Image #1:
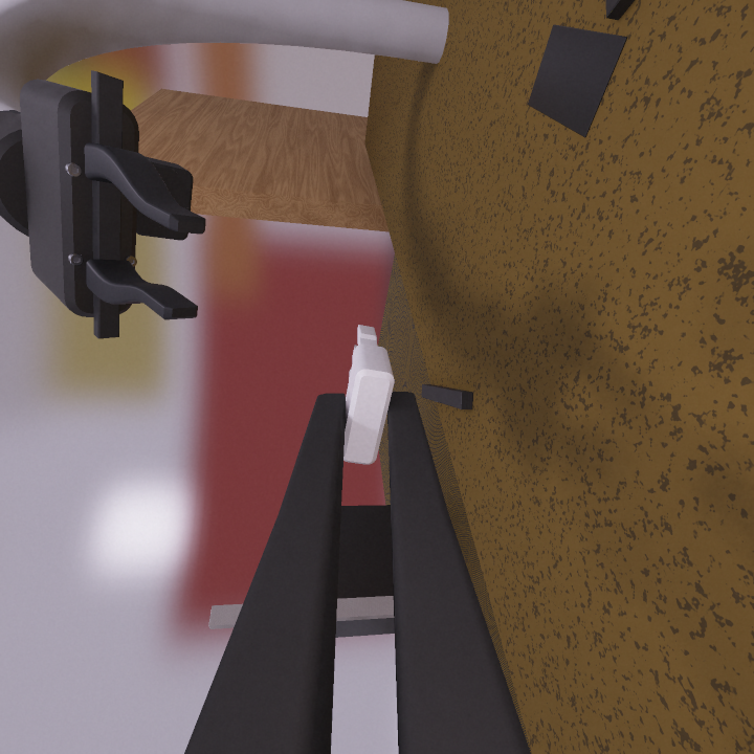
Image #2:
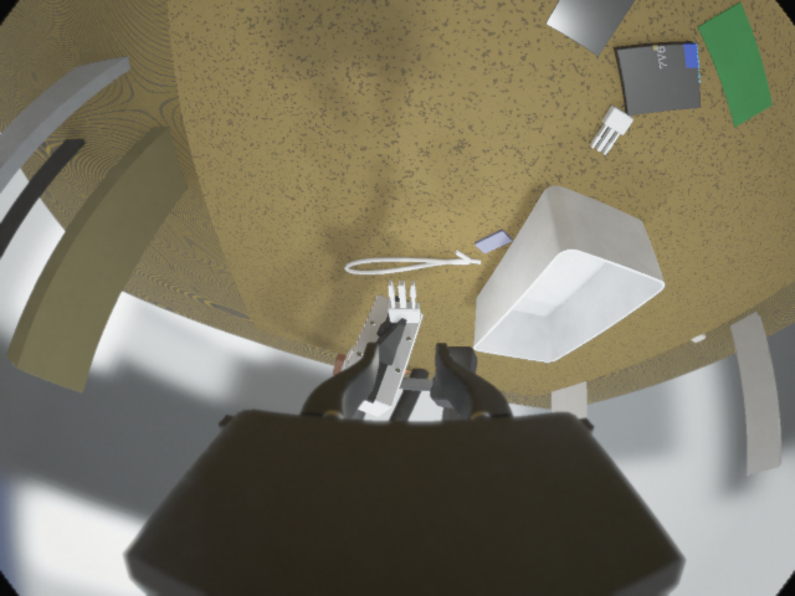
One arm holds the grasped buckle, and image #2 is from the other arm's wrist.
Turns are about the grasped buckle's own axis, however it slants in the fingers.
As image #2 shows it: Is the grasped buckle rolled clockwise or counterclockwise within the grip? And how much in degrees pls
counterclockwise, 13°
